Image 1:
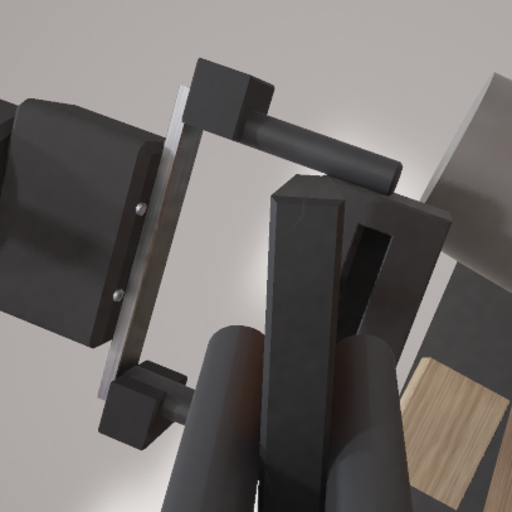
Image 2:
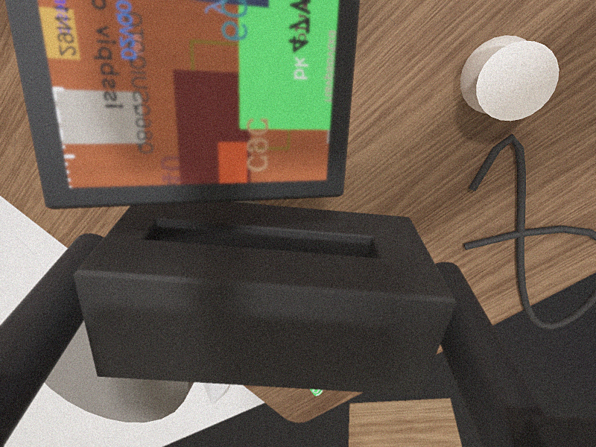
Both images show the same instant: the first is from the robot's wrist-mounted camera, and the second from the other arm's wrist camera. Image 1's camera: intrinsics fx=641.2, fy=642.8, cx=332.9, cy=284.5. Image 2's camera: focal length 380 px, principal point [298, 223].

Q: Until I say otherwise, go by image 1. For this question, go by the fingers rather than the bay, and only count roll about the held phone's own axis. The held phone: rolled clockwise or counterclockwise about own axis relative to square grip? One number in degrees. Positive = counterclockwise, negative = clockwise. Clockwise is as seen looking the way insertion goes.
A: 1
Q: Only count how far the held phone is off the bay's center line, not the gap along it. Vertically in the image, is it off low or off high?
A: High
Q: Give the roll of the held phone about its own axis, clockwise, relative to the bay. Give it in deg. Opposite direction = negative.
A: -15
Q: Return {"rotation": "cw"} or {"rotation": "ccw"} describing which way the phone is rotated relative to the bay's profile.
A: {"rotation": "ccw"}
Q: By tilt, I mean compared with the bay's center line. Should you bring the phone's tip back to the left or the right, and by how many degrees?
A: The right, 10°
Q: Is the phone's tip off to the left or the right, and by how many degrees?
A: The left, 10°
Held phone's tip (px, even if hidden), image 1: [306, 283]
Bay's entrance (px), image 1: [342, 323]
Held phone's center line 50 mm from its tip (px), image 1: [303, 322]
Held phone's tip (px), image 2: [208, 197]
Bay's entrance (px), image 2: [264, 237]
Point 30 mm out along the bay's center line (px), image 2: [271, 144]
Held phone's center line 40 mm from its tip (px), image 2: [201, 19]
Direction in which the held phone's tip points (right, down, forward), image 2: [-0.04, 0.94, 0.34]
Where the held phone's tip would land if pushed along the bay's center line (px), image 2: [209, 260]
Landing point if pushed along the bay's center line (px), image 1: [317, 272]
